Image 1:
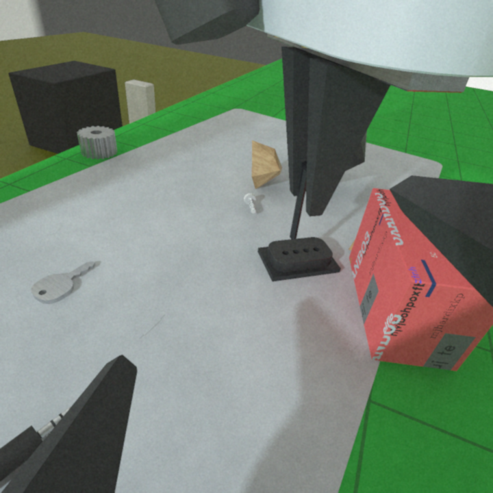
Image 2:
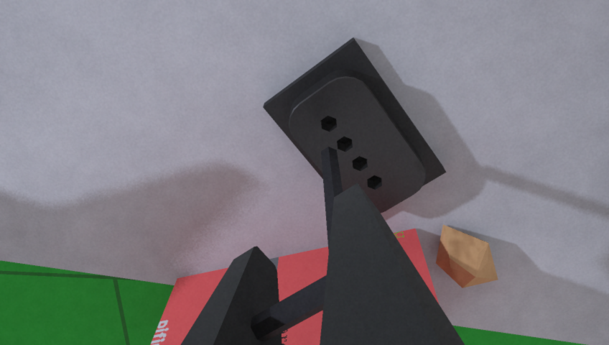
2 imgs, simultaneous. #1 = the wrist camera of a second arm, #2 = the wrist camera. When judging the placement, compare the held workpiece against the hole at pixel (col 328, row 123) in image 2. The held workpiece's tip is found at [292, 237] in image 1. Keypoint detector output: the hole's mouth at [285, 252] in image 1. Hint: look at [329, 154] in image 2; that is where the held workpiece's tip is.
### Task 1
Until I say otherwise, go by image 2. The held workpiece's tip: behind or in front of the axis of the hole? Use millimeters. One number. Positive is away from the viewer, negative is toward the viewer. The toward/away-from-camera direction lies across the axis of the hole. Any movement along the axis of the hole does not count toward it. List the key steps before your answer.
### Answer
Image 2: leading end at [329, 154], hole at [328, 123]
Image 1: leading end at [292, 237], hole at [285, 252]
Let g be the gap along the axis, d the offset away from image 2's camera, and s the offset to the right in image 2
s ≈ -0.2 mm
In image 2 it looks 7.4 mm out along the axis: 0.37 g + 0.93 d = 7.4
In image 1 it looks 10.2 mm out along the axis: 0.79 g - 0.06 d + 0.61 s = 10.2
Solving: g = 13.3 mm, d = 2.7 mm
Final answer: +2.7
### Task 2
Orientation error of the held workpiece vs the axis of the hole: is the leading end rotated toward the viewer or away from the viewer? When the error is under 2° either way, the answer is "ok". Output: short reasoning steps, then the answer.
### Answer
If it were straight, the held workpiece would be seen about 26° from end-on
It's seen about 25° from end-on
Its rear end leans 26 - 25 = 1° toward the viewer, so its leading end points away from the viewer
Final answer: ok
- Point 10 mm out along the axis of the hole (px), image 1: [288, 240]
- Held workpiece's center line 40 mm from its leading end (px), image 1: [304, 179]
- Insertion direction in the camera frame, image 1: [-0.09, 0.79, 0.60]
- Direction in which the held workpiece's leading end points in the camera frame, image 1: [-0.08, 0.81, 0.58]
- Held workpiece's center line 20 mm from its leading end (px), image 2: [333, 194]
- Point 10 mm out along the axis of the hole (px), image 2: [329, 138]
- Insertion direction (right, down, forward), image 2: [0.03, -0.47, 0.88]
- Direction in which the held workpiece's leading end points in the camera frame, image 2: [0.00, -0.45, 0.89]
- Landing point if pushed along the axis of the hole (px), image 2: [328, 133]
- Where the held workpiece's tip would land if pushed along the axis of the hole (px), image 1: [289, 254]
